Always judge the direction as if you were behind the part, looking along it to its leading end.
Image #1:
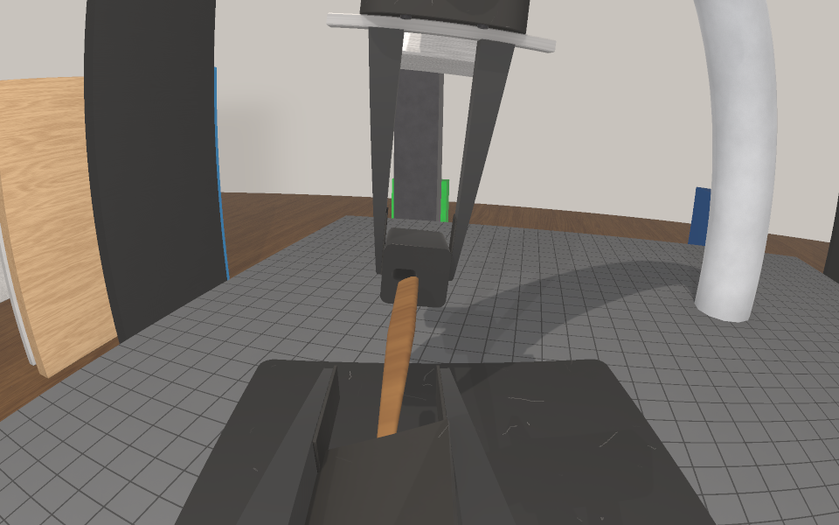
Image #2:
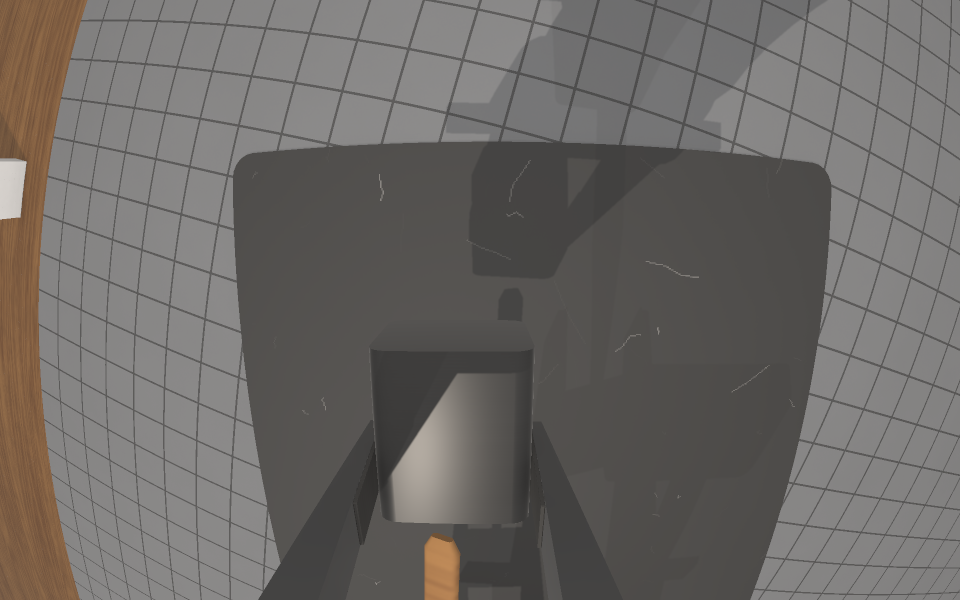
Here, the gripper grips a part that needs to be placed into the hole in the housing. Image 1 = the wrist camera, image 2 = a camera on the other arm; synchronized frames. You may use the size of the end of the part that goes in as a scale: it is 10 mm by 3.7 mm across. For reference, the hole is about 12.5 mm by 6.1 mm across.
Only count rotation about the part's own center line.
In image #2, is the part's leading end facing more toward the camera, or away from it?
toward
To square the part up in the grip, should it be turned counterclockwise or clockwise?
clockwise
